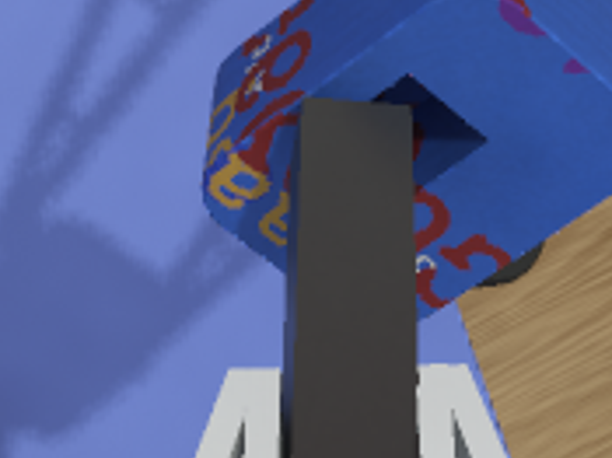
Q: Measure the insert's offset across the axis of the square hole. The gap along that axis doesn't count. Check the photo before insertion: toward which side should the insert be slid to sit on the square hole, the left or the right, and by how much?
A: The right, 5.1 mm
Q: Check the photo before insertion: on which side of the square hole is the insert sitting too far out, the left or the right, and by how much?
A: The left, 5.1 mm
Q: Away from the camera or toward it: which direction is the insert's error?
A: Toward the camera.
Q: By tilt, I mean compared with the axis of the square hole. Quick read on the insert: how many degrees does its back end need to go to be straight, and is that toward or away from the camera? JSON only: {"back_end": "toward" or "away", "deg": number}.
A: {"back_end": "toward", "deg": 8}
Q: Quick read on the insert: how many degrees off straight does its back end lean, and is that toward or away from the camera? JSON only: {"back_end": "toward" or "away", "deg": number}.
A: {"back_end": "away", "deg": 8}
